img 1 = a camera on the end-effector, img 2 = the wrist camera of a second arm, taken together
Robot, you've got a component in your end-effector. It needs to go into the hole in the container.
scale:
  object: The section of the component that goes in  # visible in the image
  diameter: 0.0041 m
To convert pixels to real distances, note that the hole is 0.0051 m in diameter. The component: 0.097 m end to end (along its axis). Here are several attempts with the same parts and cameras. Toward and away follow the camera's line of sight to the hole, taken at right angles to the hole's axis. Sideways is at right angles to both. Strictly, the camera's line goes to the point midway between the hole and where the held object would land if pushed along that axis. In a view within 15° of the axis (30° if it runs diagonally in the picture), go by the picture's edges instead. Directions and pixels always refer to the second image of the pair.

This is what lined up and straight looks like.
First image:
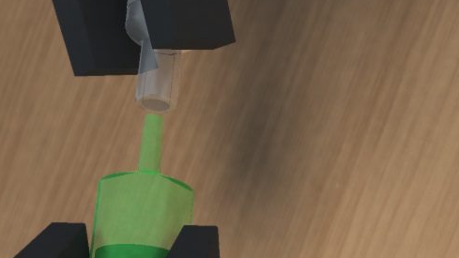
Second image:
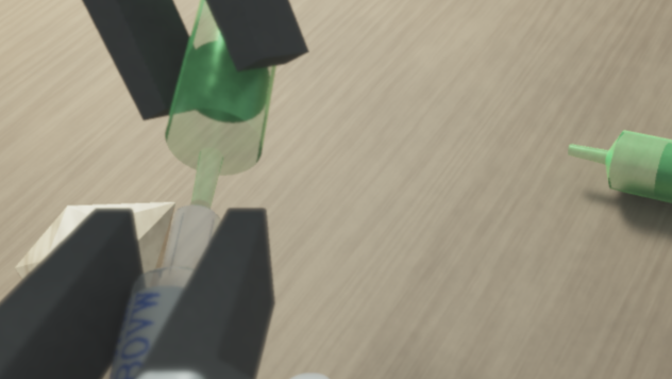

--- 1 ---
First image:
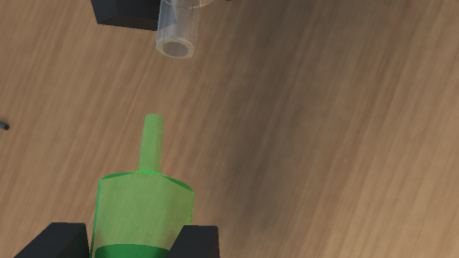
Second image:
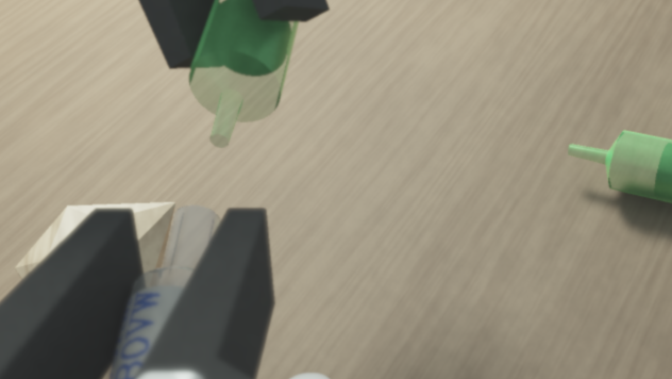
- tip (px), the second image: (219, 141)
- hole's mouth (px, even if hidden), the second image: (198, 218)
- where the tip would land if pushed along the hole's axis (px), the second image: (204, 210)

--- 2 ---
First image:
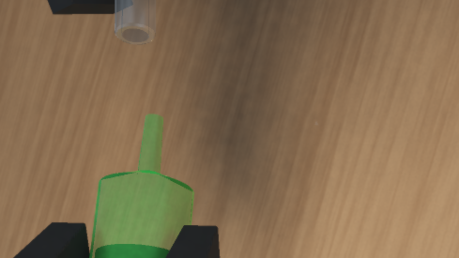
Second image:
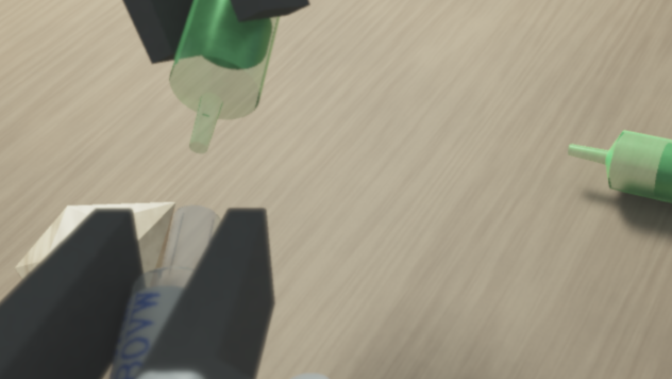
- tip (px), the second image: (198, 147)
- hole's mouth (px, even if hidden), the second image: (198, 218)
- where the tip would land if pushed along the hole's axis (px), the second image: (180, 225)
